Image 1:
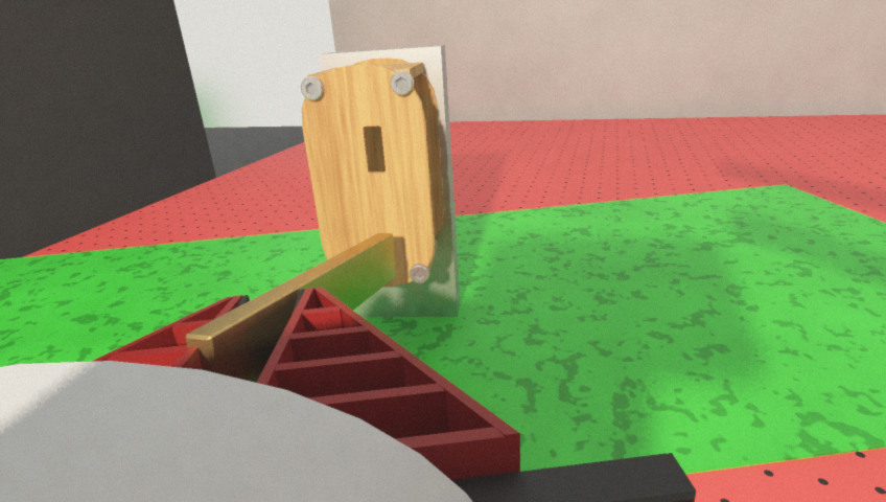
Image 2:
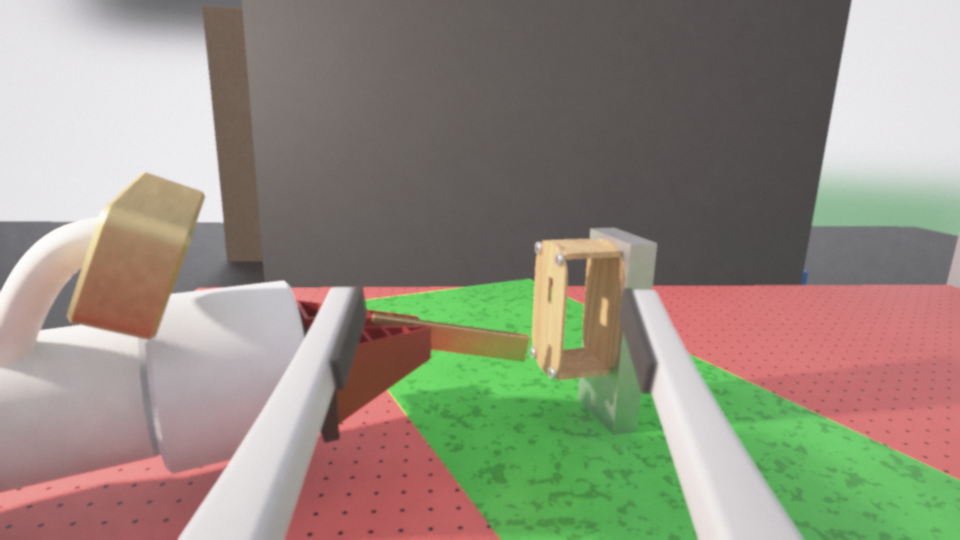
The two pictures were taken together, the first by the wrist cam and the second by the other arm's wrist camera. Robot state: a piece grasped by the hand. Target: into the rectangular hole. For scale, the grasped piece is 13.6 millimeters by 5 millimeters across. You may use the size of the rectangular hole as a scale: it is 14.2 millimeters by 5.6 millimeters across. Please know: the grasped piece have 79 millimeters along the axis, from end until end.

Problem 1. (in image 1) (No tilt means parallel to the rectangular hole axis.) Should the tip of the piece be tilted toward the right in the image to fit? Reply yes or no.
no

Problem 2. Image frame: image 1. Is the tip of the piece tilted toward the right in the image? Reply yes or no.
yes

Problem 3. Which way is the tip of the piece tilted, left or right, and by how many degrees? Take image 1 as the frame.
Right, 10.2 degrees

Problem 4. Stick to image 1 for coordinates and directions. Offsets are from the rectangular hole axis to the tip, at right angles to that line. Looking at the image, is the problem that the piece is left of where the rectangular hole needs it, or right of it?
It's right of it.

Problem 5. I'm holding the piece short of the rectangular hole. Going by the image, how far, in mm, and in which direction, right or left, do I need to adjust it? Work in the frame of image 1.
5.1 mm, left

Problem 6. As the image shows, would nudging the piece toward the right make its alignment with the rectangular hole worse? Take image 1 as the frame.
Yes

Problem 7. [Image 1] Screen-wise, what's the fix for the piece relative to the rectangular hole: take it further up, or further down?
Take it further up on the screen.

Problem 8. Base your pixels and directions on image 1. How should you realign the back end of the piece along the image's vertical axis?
Tilt it down
